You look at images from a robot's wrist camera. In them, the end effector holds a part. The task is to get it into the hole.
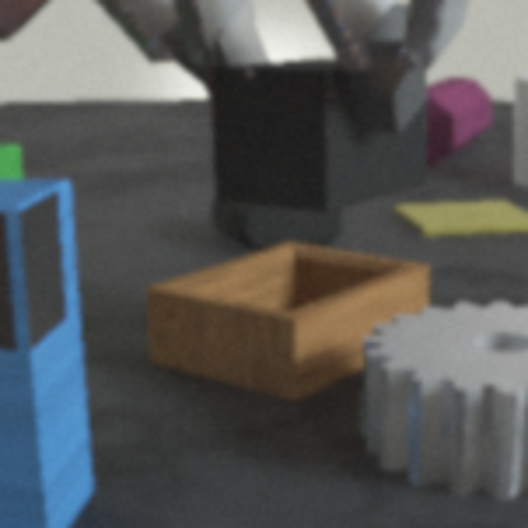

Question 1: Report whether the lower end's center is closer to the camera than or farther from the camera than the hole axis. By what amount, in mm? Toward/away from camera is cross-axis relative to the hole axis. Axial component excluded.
Can't tell exactly from this view: somewhere between 1 mm closer and 14 mm farther. I'd look again from closer, or from another side.
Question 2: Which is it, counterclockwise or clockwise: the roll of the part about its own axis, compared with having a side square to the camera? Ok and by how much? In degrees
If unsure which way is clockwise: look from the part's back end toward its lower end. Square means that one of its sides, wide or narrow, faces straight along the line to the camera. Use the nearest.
Clockwise, 35.3°
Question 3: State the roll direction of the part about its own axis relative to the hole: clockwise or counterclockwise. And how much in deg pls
Counterclockwise, 0.9°
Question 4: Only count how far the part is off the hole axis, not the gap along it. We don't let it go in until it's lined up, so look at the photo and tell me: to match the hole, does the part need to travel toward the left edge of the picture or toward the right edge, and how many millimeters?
Toward the left edge, 8 mm
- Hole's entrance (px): (291, 275)
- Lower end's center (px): (324, 191)
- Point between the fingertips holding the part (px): (321, 108)
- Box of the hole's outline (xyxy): [180, 249, 397, 308]
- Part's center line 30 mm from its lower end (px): (321, 70)
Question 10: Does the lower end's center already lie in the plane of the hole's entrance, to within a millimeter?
No
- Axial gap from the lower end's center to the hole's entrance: 21 mm
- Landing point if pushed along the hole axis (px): (325, 272)
